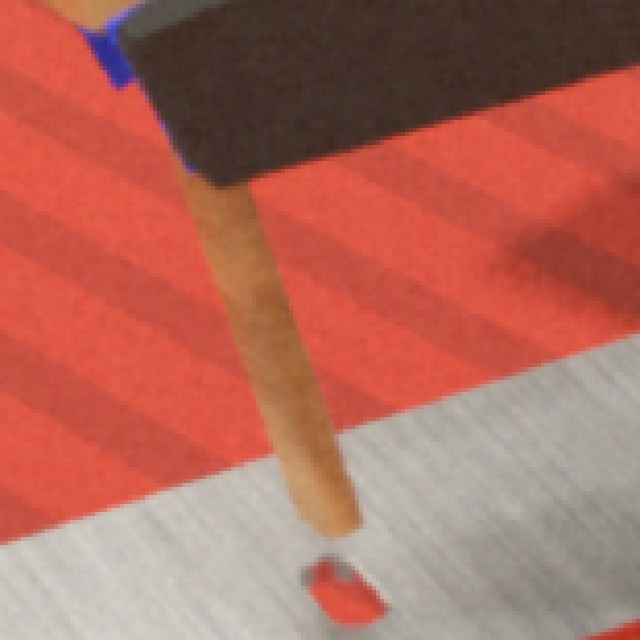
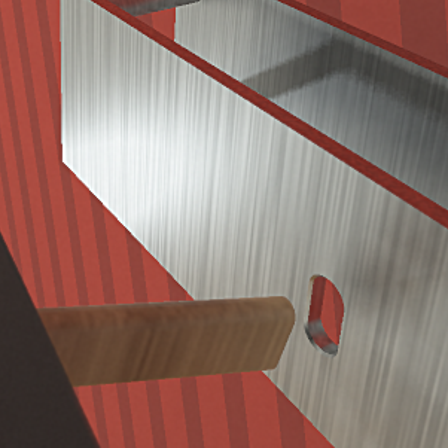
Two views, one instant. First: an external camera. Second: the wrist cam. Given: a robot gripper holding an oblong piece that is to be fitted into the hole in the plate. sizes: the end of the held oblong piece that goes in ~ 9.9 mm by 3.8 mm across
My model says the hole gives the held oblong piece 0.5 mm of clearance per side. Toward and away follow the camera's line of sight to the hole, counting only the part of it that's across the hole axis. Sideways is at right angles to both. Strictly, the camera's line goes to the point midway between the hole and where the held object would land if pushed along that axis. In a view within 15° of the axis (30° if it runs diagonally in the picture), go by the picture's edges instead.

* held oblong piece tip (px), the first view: (331, 518)
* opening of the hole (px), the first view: (343, 589)
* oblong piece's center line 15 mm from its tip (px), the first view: (276, 360)
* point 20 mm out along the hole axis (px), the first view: (319, 393)
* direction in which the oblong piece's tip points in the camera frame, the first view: [0.24, 0.89, 0.39]
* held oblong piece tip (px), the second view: (275, 332)
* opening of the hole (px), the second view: (323, 316)
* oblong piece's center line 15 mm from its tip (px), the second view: (169, 340)
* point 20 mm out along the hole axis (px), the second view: (190, 373)
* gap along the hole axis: 7.3 mm
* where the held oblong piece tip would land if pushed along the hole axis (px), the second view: (322, 313)
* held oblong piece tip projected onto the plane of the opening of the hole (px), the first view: (339, 588)
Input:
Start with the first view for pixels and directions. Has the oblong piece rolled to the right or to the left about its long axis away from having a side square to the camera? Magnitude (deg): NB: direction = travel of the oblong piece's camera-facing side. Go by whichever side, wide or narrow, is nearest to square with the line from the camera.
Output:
right, 14°
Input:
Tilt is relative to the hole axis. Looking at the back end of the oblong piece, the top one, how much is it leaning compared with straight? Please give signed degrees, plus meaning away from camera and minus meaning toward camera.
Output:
+12°
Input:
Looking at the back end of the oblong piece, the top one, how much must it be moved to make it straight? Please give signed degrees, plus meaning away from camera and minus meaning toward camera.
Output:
-12°
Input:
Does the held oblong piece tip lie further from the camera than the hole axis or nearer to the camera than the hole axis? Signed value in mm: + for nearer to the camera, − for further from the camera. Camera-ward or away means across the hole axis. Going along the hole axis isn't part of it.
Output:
-0.2
